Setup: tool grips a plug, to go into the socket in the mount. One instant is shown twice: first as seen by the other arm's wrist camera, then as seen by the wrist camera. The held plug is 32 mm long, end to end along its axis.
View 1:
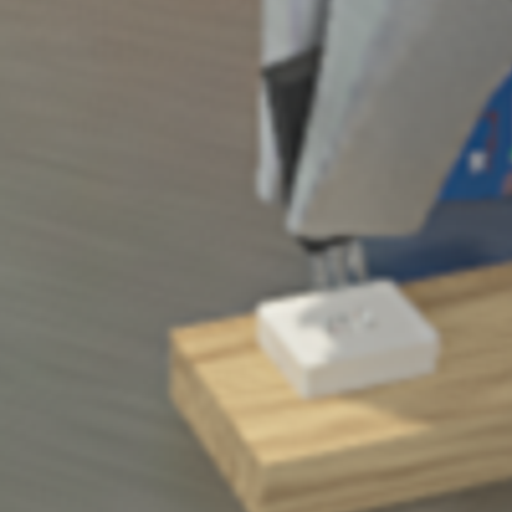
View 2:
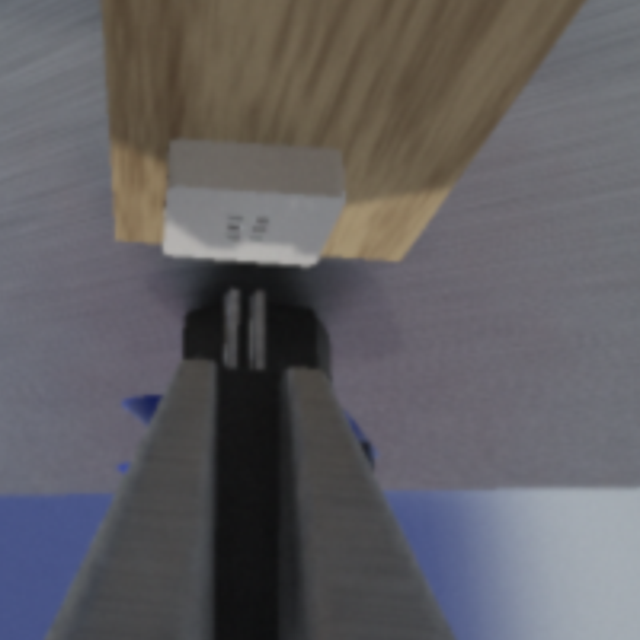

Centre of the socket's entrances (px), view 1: (347, 322)
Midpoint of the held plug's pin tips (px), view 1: (340, 281)
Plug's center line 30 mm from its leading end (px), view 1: (303, 80)
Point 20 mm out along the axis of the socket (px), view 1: (353, 186)
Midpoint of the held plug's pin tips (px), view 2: (244, 293)
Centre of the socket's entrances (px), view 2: (246, 229)
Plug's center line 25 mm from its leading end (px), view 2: (238, 577)
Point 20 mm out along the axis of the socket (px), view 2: (247, 437)
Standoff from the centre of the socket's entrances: 6.3 mm
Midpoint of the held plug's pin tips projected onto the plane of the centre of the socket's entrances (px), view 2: (244, 233)
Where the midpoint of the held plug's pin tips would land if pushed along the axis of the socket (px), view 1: (338, 323)
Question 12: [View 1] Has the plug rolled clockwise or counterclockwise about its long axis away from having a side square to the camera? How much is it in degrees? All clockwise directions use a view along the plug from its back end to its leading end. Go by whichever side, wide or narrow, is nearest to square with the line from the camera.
Unclear from this view: probably between 28.0 degrees clockwise and 26.0 degrees counterclockwise. A closer look or another angle would help.
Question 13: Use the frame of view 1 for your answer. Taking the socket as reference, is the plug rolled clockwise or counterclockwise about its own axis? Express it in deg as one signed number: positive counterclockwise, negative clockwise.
0.0
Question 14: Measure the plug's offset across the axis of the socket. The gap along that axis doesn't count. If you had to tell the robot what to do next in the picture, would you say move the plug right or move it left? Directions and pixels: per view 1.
I'd say move it right.
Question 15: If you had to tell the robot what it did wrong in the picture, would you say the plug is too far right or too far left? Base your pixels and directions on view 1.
I'd say it's too far left.
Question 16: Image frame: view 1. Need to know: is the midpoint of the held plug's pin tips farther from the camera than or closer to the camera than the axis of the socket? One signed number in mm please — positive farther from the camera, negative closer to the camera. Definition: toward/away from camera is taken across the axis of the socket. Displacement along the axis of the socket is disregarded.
-0.4
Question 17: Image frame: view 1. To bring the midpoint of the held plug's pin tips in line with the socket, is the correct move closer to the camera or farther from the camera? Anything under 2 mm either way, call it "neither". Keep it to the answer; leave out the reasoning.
neither
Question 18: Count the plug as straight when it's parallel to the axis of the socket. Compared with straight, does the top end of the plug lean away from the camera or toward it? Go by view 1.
toward
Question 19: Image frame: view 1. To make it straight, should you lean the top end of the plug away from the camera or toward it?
away
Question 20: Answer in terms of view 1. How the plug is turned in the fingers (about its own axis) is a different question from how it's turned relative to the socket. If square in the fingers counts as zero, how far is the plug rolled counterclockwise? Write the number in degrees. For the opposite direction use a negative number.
0.1
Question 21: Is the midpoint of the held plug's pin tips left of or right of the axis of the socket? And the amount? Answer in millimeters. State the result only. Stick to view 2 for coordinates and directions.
Left, 0.2 mm
